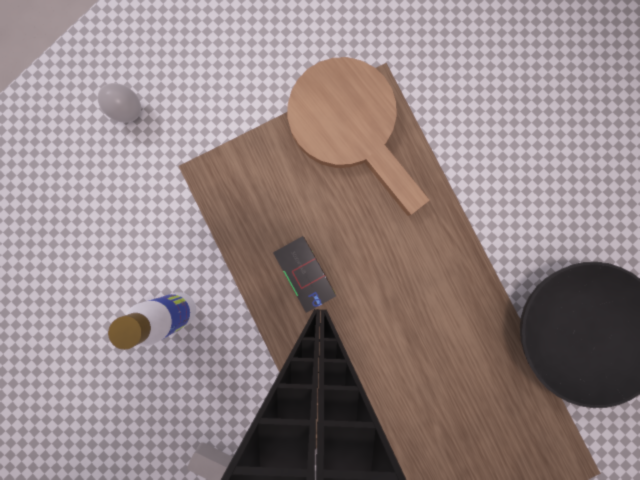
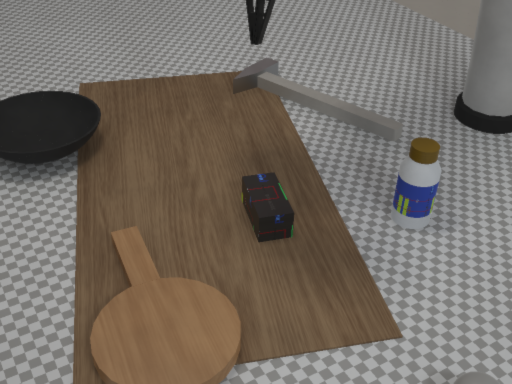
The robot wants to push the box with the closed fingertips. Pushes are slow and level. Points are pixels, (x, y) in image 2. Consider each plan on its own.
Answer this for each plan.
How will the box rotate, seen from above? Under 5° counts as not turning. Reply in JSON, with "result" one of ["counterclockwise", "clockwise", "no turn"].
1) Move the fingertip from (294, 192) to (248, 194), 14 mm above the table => {"result": "counterclockwise"}
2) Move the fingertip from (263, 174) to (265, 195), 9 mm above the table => {"result": "no turn"}
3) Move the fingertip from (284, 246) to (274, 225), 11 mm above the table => {"result": "no turn"}
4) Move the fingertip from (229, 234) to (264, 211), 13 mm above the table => {"result": "counterclockwise"}
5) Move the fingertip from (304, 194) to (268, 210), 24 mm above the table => {"result": "clockwise"}
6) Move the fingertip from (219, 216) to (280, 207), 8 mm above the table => {"result": "clockwise"}
